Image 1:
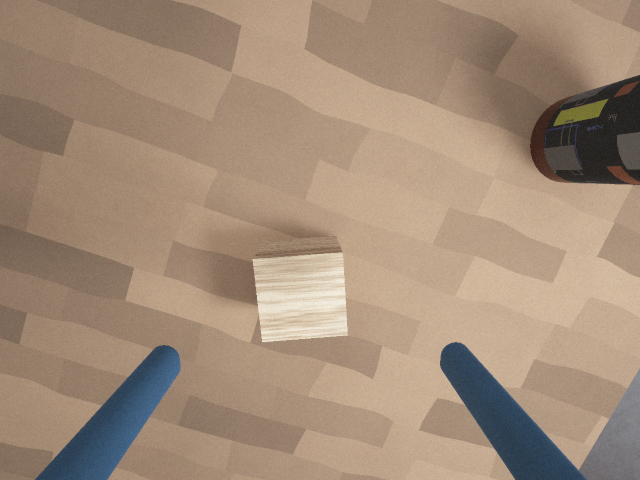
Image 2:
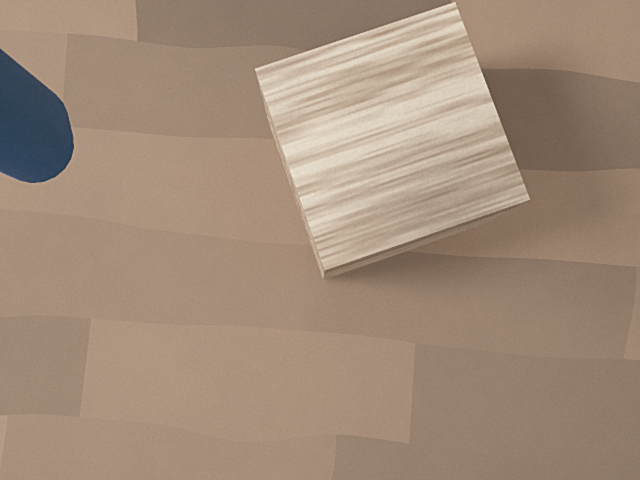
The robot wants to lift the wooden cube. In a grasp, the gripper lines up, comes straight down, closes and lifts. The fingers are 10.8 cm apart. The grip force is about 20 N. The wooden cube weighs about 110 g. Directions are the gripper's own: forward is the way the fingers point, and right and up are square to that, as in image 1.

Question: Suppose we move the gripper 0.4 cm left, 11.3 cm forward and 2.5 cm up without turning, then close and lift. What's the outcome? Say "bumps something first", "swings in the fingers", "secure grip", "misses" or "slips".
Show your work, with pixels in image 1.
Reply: Open fingertips: (233, 243) and (377, 243)
Their height above the table: 1.7 cm
Way in: clear.
The fingers overlap it by 4.0 cm from their tips.
Width at the pads: 5.6 cm
Once gripped, the pads press on it head-on.
Weight: about 110 g
Center of mass: (302, 283), 2.7 cm horizontally from the middle of where it's gripped
The pads can hold that.
Answer: secure grip

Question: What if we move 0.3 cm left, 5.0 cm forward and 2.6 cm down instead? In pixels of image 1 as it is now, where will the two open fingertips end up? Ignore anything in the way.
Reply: (213, 352) and (397, 350)

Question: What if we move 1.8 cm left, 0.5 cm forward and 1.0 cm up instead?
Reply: (140, 332) and (394, 330)

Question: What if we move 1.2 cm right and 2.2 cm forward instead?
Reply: (225, 333) and (445, 331)

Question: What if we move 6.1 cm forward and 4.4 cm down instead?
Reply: (226, 368) and (396, 366)
